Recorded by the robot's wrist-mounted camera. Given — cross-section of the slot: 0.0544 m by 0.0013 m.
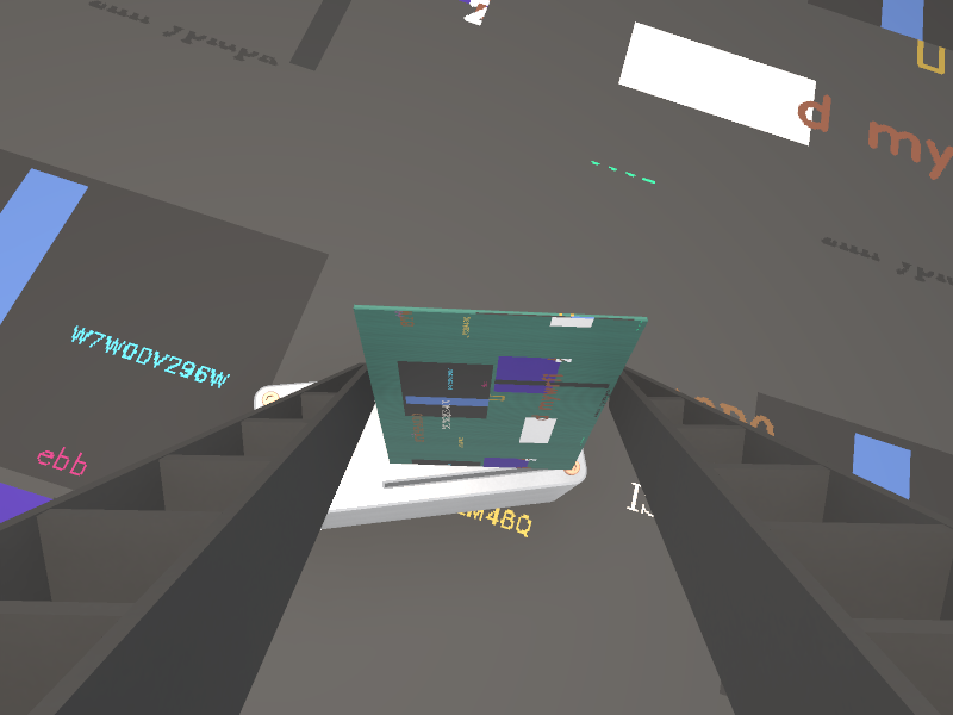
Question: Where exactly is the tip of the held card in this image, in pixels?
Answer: x=480, y=465
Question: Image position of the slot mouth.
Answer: x=470, y=475
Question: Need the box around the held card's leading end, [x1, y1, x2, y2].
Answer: [394, 460, 566, 470]
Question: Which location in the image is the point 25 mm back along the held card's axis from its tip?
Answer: x=485, y=434
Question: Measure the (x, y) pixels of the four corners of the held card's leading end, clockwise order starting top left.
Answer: x=394, y=460, x=566, y=467, x=566, y=470, x=394, y=463
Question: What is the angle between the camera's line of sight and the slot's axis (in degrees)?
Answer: 13
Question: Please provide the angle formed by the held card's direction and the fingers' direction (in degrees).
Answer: 43
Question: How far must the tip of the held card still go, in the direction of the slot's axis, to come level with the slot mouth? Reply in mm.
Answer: Hard to tell from nearly end-on: roughly 5 to 28 mm. A look from the side would help.
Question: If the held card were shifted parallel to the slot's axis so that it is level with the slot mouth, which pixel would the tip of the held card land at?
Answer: x=474, y=475
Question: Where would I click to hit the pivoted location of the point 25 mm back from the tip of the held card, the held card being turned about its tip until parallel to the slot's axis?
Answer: x=493, y=445
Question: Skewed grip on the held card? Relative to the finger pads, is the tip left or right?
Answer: Left
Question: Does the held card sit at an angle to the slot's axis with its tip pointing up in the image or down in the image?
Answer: Down
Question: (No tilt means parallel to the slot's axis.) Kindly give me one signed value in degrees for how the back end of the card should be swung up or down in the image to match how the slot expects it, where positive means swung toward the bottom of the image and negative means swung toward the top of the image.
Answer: +7°
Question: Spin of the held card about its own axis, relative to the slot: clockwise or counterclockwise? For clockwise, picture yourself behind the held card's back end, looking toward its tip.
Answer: Clockwise
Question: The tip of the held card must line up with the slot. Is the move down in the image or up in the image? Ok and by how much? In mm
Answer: 0 mm
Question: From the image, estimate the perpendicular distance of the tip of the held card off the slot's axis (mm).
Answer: 1
